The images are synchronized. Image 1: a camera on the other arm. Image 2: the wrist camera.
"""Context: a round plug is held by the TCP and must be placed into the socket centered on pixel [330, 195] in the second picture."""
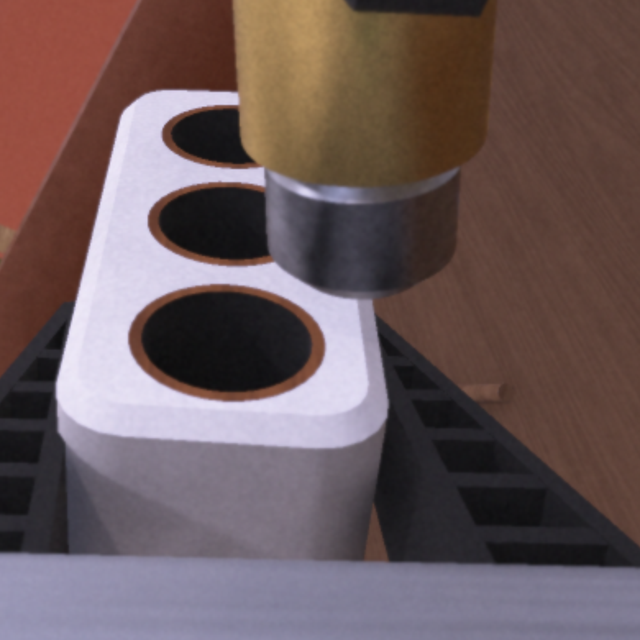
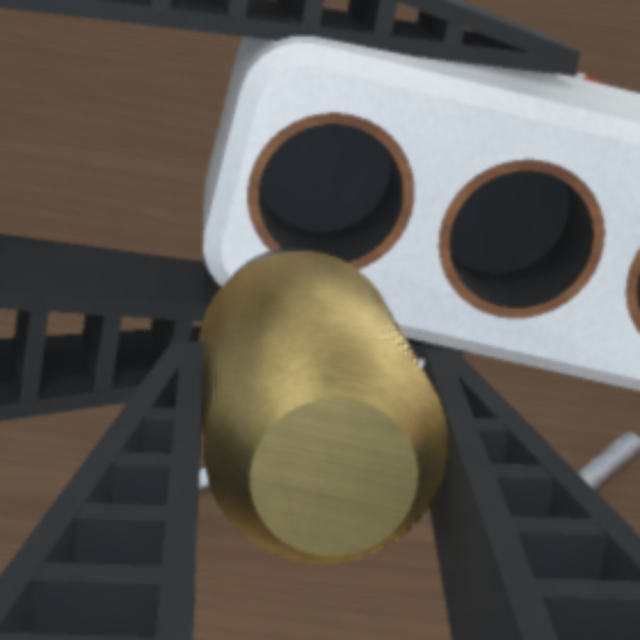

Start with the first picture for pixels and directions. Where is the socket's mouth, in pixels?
(226,338)

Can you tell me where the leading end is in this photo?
(360,263)

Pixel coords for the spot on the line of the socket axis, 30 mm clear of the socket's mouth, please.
(241,64)

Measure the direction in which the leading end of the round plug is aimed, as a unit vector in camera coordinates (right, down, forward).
[0.10, 0.84, 0.53]

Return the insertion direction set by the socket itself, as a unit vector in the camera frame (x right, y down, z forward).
[0.00, 0.84, 0.54]

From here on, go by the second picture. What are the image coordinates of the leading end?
(288,315)

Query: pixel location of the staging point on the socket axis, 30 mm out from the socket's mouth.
(352,274)

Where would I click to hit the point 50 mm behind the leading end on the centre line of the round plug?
(328,459)

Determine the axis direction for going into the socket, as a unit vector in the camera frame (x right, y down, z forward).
[0.00, -0.36, 0.93]

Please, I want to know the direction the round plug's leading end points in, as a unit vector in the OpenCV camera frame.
[-0.02, -0.26, 0.97]

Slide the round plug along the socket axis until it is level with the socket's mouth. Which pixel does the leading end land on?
(284,283)

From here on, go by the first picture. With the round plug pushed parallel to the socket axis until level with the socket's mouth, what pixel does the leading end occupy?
(347,361)

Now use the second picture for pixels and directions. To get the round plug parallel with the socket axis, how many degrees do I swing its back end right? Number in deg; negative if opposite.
-2

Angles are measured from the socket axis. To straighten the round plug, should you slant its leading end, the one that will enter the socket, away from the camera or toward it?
toward

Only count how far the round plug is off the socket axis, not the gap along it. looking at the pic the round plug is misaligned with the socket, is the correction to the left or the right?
to the right

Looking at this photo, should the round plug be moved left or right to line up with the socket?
It should be moved right.

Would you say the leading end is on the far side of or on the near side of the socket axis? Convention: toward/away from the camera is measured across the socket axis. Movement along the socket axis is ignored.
Far side

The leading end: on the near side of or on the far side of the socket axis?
Far side
